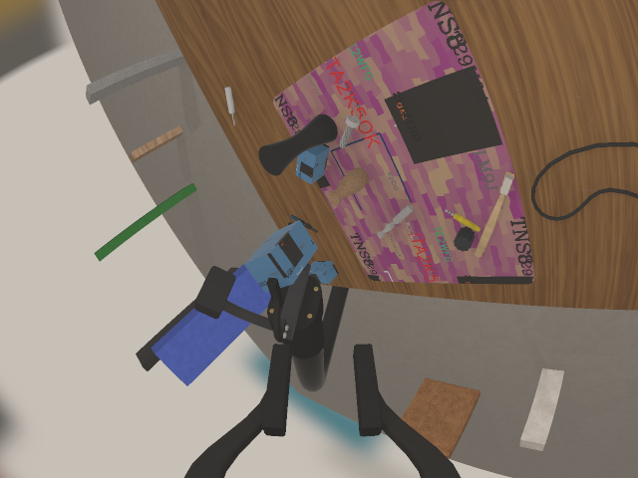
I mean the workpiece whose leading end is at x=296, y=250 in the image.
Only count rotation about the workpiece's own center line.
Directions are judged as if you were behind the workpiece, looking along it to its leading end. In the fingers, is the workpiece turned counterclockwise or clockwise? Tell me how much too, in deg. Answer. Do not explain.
16 deg counterclockwise
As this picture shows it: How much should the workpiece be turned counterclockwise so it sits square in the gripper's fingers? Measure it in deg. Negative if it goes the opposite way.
16
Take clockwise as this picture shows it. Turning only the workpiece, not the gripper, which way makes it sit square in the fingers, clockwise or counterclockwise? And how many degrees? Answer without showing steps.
16 deg counterclockwise
